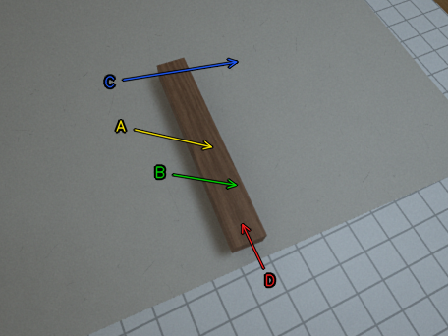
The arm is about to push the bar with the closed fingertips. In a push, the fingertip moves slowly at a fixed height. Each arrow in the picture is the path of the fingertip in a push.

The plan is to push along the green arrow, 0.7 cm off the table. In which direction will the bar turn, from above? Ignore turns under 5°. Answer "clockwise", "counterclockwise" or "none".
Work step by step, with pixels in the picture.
The push goes from (173, 174) to (235, 185).
In the picture, it goes mostly right.
The center of mass is at (205, 146).
The push's line passes below the center of mass.
Pushing right, below the center of mass, turns it counterclockwise.
Answer: counterclockwise
